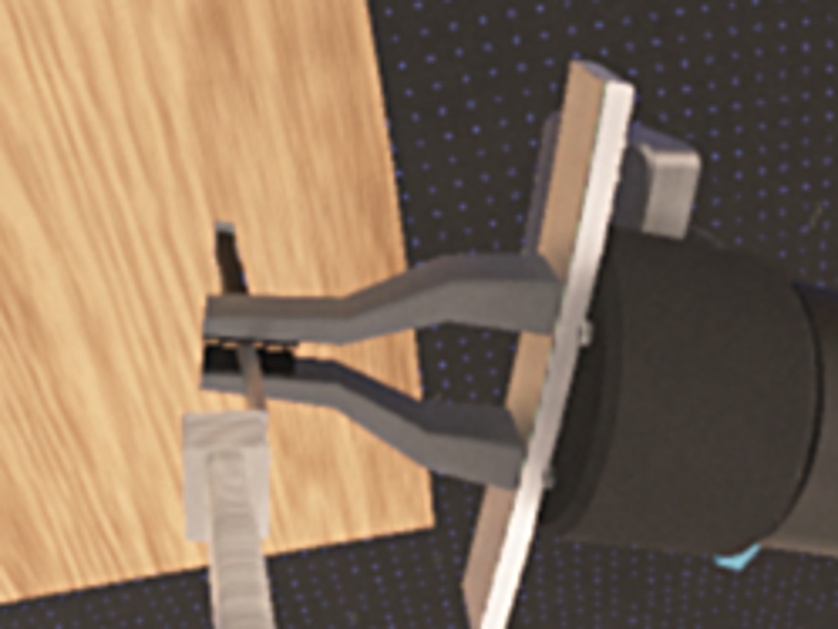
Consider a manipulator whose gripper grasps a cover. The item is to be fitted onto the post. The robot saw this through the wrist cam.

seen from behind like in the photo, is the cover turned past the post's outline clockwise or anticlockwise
anticlockwise
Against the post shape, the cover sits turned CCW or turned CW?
CCW
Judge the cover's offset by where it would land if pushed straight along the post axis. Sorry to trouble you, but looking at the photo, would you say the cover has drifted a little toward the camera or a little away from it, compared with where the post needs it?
toward
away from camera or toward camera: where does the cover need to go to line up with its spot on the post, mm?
away from camera, 12.5 mm
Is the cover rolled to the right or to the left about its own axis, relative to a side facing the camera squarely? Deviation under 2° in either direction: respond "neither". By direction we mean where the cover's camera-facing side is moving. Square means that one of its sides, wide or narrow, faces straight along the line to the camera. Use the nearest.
right
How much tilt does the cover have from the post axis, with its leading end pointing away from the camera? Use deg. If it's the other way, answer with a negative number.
0
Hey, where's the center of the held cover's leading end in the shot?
[222, 456]
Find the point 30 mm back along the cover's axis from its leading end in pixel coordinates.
[236, 576]
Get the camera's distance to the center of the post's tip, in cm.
19.2 cm
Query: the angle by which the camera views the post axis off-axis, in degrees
30°
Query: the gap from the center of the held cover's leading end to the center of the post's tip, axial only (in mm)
28.4 mm
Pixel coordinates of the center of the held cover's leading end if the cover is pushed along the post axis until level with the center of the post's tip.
[212, 373]
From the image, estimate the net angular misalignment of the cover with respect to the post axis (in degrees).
0°
